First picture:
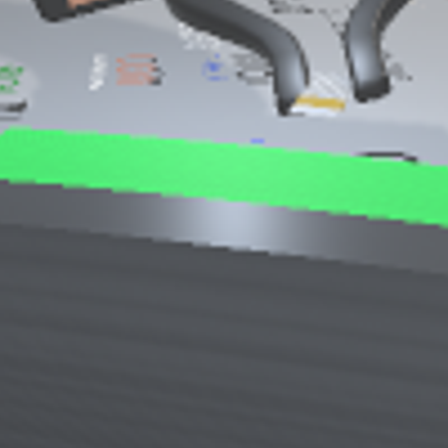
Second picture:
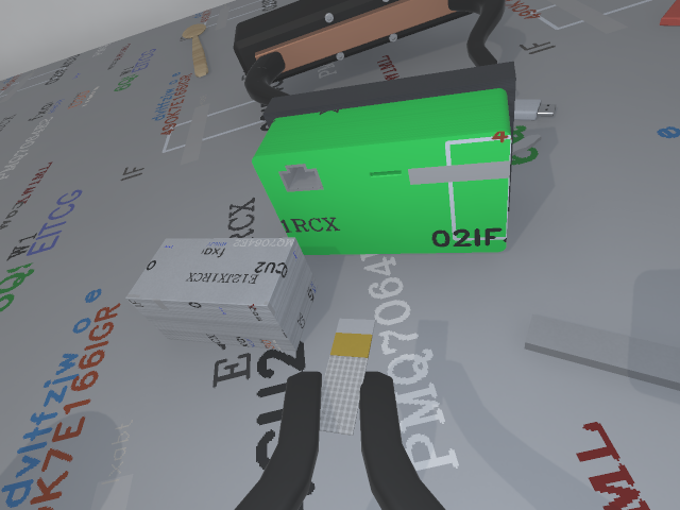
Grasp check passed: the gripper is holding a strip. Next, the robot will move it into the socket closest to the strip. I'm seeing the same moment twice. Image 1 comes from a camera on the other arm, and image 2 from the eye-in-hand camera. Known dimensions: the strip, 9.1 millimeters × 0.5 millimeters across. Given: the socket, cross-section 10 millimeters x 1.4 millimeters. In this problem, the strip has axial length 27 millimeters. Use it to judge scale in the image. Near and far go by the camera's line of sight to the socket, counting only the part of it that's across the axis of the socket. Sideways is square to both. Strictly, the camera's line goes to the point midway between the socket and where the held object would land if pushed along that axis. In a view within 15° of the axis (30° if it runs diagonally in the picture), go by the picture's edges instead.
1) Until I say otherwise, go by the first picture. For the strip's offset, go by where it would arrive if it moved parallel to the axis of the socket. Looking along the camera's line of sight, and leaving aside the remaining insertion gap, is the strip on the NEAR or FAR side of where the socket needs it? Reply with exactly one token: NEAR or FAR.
FAR
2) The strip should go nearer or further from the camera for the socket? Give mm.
Nearer, 2 mm.
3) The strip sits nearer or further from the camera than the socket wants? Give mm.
Further, 2 mm.
